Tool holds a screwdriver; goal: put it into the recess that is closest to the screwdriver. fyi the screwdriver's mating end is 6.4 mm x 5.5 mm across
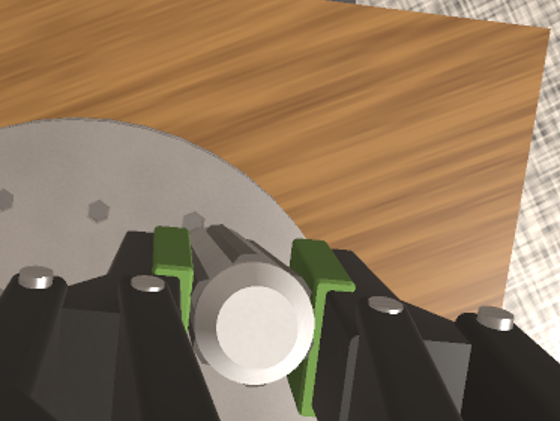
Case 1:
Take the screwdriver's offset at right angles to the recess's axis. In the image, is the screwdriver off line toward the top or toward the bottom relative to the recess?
Toward the top
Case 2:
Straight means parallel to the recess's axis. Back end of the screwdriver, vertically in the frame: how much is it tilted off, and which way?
9°, up
